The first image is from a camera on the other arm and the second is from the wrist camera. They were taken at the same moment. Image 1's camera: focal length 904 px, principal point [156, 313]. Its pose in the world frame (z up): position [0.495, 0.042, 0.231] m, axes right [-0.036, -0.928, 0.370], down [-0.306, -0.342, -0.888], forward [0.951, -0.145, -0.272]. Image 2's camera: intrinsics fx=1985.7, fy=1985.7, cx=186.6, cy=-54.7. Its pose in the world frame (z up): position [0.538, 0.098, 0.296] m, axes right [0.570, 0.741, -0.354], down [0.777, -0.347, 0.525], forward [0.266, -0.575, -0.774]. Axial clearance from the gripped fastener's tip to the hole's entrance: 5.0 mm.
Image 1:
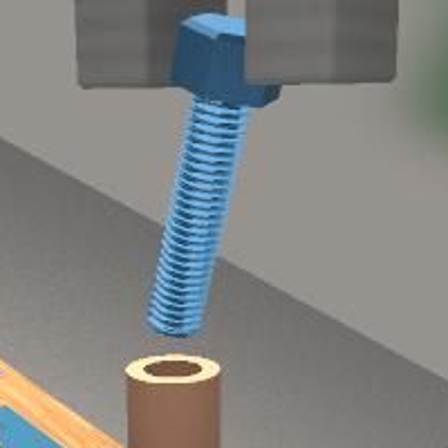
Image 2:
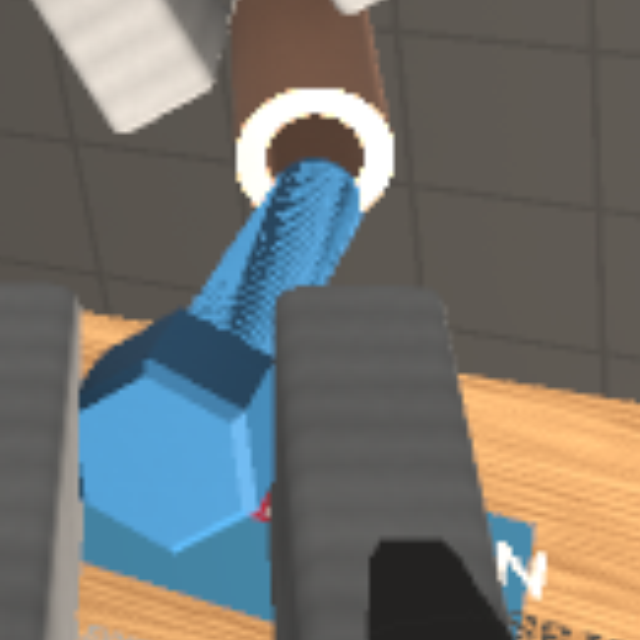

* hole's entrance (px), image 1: [172, 368]
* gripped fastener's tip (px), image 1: [172, 324]
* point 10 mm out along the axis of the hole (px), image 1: [171, 280]
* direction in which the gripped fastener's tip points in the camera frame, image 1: [-0.18, 0.86, 0.48]
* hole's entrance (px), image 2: [315, 158]
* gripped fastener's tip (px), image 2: [319, 199]
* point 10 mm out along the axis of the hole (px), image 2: [324, 239]
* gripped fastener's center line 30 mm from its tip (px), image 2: [171, 438]
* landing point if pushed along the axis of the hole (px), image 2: [314, 159]
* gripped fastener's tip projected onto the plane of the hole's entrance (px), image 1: [173, 368]
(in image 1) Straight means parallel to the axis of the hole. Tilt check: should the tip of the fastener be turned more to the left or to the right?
right
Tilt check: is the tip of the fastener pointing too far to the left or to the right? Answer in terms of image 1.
left
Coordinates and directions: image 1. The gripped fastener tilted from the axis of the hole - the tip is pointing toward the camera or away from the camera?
away
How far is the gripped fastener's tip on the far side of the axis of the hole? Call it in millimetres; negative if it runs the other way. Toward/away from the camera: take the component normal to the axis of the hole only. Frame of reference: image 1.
0
